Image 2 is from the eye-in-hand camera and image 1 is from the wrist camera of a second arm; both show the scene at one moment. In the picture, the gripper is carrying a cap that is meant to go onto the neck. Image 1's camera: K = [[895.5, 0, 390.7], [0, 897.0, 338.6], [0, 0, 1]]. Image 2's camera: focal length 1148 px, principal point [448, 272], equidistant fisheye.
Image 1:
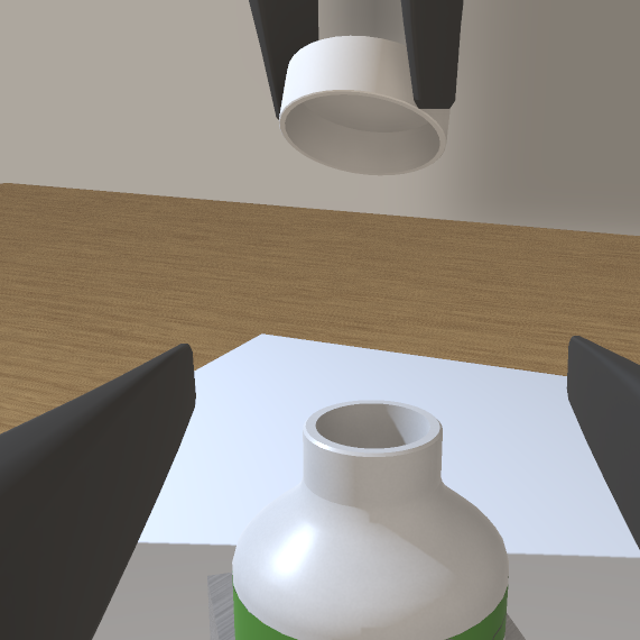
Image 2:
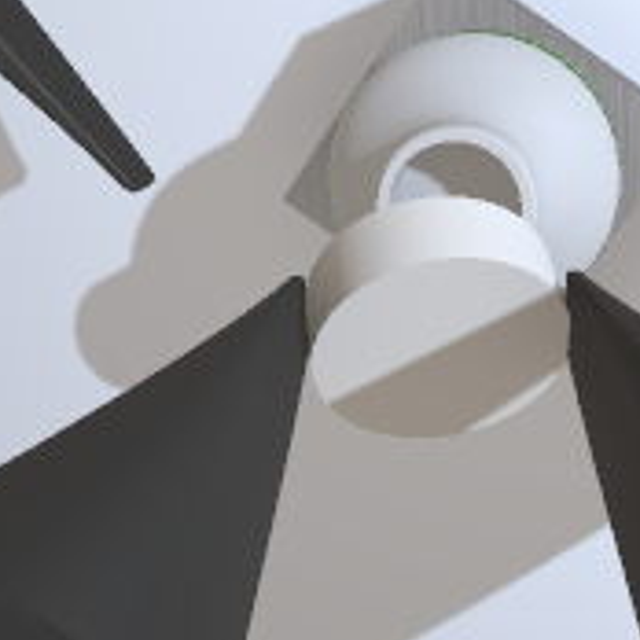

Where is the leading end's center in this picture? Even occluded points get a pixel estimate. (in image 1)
[362, 137]
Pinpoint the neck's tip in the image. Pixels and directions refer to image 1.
[372, 424]
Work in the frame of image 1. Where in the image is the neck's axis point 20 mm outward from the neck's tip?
[373, 357]
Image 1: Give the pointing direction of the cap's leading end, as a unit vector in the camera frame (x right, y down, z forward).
[-0.12, 0.96, -0.27]
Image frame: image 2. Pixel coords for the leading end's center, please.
[429, 292]
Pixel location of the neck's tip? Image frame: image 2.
[454, 207]
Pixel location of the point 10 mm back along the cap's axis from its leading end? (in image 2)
[438, 333]
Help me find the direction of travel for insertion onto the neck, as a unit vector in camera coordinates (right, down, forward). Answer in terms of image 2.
[0.12, -0.24, 0.96]
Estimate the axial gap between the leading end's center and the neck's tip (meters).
0.0789
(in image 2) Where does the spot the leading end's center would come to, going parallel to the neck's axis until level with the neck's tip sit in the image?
[475, 208]
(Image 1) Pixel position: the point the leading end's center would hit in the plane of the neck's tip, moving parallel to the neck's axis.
[360, 419]
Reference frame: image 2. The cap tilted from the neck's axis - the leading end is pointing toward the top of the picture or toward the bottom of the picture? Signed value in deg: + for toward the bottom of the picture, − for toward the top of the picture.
-29
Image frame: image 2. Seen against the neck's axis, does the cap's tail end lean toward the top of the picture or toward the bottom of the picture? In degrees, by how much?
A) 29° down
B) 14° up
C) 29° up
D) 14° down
A
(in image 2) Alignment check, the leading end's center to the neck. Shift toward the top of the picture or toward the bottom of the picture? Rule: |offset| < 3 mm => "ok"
ok
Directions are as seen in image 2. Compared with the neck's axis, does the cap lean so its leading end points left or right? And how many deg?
15° left
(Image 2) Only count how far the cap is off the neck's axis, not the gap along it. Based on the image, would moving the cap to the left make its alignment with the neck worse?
No
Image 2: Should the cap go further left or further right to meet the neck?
left
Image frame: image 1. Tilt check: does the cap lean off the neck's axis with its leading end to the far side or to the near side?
Near side
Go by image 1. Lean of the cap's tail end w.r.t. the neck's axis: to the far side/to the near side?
Far side
